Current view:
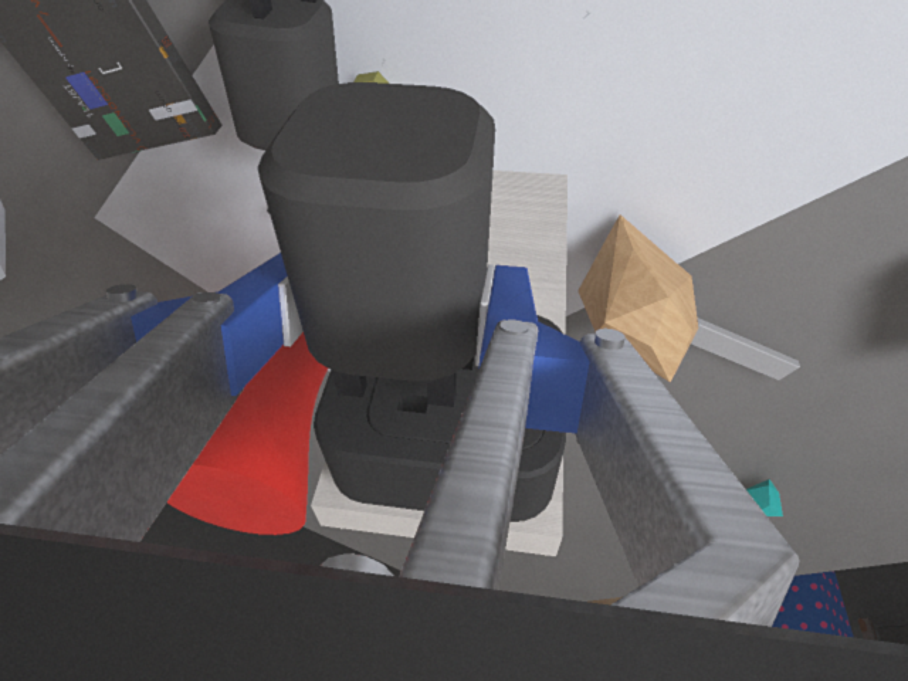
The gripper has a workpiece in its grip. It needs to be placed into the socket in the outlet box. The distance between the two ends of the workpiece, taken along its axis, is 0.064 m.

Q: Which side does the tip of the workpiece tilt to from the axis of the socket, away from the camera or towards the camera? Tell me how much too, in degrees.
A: Towards, 2°
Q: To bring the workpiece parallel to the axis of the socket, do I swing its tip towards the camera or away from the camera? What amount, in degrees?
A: Away, 2°
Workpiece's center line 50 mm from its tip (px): (387, 194)
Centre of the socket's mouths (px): (461, 378)
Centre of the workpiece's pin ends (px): (404, 365)
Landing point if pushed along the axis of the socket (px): (406, 380)
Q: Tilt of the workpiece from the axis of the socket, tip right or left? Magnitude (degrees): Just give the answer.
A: Left, 1°
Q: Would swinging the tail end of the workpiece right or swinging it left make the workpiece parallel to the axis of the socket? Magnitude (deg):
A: Left, 1°
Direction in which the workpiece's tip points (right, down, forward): [0.00, 0.68, 0.74]
